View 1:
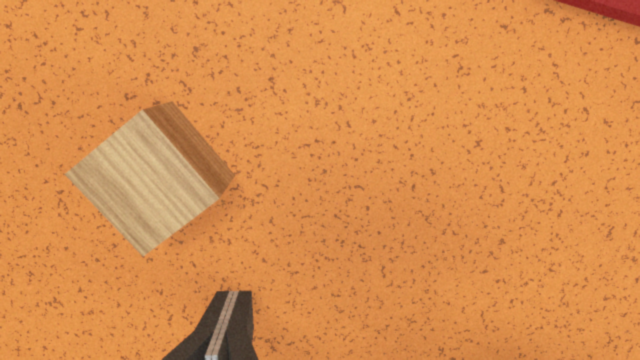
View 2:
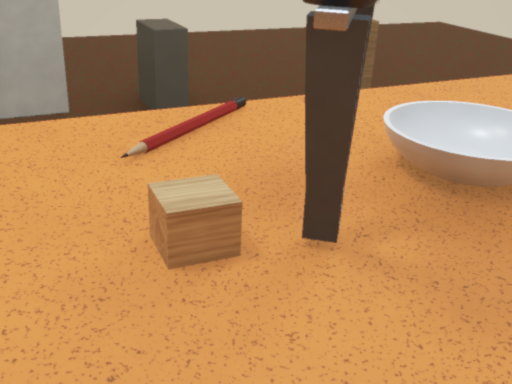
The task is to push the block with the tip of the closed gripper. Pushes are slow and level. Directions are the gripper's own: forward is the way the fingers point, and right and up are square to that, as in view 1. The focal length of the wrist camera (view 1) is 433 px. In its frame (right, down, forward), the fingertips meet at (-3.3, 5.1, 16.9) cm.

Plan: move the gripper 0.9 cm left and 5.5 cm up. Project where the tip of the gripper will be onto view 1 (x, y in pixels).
(199, 172)

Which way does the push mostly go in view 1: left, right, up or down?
up

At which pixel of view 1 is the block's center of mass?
(158, 175)

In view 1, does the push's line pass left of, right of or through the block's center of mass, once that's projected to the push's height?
Right of it

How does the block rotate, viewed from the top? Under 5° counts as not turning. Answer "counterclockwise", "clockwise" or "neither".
counterclockwise
